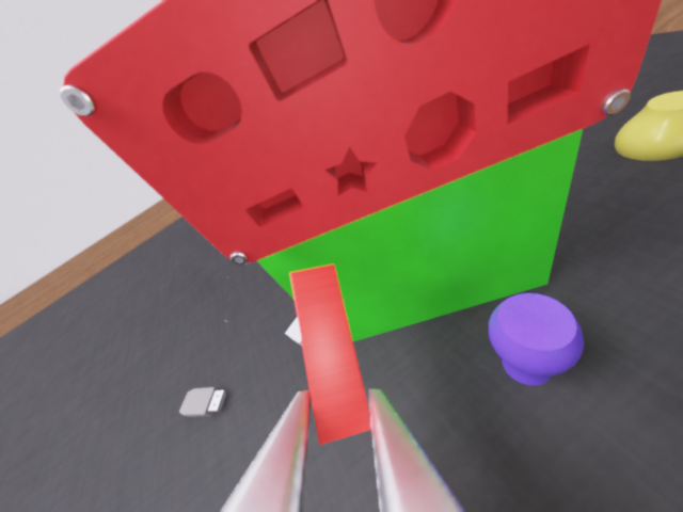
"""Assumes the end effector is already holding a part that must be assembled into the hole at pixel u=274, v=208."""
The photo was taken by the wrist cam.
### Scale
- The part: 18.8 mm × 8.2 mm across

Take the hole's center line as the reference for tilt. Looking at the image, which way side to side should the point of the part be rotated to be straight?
Right
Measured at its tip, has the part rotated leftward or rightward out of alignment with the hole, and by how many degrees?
Leftward, 13.3°
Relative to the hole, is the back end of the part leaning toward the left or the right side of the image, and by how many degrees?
Toward the right side, 13.3 degrees
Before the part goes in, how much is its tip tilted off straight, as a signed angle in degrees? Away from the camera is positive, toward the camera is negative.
-24.7°
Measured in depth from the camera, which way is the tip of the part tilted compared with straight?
Toward the camera
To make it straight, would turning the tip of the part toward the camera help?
No
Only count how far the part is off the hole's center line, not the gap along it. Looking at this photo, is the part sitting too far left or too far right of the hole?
It's sitting too far right.
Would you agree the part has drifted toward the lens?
No
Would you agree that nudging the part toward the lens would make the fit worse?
No
